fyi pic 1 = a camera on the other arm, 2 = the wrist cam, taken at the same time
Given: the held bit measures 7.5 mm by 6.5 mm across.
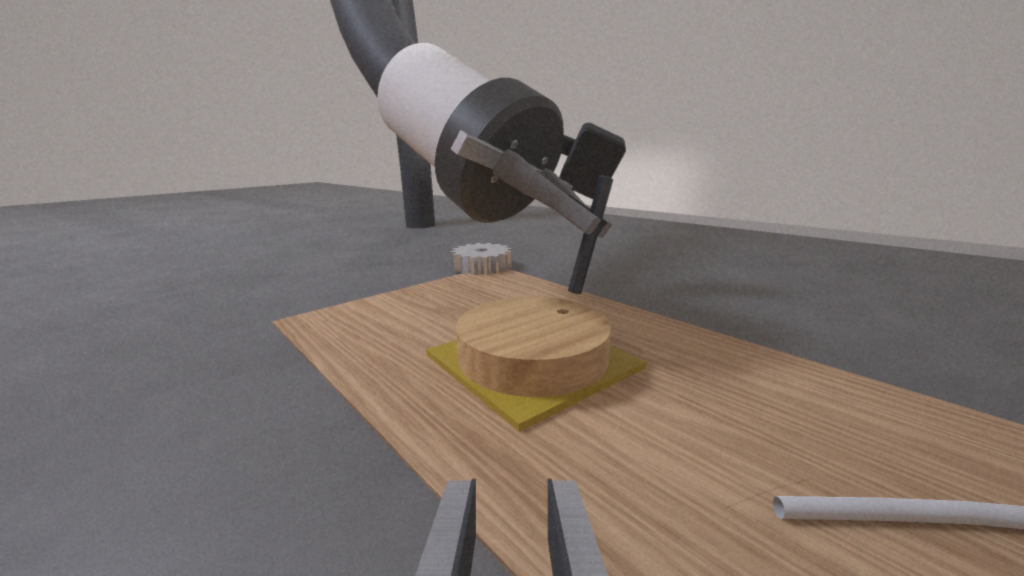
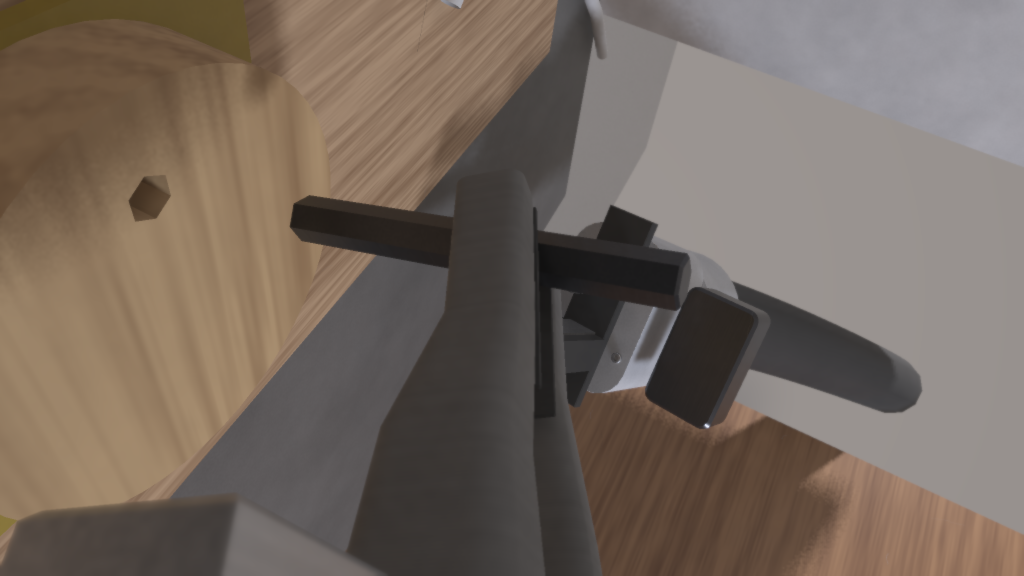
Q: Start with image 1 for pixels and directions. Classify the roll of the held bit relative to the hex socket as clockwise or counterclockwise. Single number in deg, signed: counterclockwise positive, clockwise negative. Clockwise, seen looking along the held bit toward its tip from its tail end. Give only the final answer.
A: 18
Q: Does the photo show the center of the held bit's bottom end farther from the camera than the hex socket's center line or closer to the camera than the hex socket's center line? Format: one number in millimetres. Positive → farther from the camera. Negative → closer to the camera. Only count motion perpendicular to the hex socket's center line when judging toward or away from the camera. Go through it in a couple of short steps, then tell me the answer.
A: Image 1: tip at (574, 293), hex socket at (563, 311)
Image 2: tip at (303, 217), hex socket at (150, 198)
Let g be the gap along the axis, d the offset away from image 1's camera, and s the offset to the right in image 1
s ≈ 5.7 mm
In image 1 it looks 10.2 mm out along the axis: 0.93 g + 0.38 d = 10.2
In image 2 it looks 20.7 mm out along the axis: 0.79 g - 0.61 d - 0.1 s = 20.7
Solving: g = 16.5 mm, d = -13.5 mm
Answer: -13.5
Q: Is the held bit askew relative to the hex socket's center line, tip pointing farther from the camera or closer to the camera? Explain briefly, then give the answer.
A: If it were straight, the held bit would be seen about 70° from end-on
It's seen about 83° from end-on
Its tail end leans 83 - 70 = 13° farther from the camera, so its tip points closer to the camera
Answer: closer
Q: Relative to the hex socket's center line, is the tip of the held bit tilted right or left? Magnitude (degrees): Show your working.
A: Tip at (574, 293)
50 mm back along its center line: (600, 200)
If it were straight, that would be at (577, 198)
The difference has a component of 23.1 px right
At about 2.0 px/mm, that's 23.1 / 2.0 = 11.6 mm
Its tail end leans asin(11.6 / 50) = 13° that way, so its tip points left
Answer: 13° left
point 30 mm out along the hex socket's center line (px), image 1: (564, 261)
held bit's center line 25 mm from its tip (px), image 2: (435, 240)
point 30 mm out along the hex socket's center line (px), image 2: (319, 280)
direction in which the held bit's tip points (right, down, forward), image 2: [-0.90, -0.17, 0.40]
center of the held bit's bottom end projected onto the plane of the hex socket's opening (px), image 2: (220, 179)
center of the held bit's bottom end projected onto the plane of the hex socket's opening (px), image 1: (573, 321)
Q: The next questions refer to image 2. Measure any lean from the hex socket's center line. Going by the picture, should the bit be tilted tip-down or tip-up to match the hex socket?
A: tip-up
